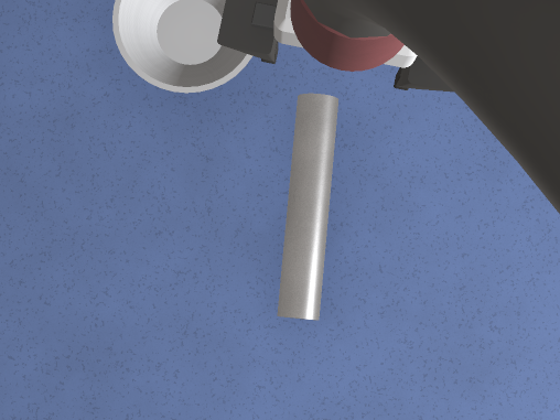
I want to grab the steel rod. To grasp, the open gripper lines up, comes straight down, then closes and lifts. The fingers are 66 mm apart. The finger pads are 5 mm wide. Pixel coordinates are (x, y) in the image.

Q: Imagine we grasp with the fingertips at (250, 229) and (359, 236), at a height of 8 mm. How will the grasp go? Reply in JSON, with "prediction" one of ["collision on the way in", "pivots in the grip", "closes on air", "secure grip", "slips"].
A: {"prediction": "secure grip"}
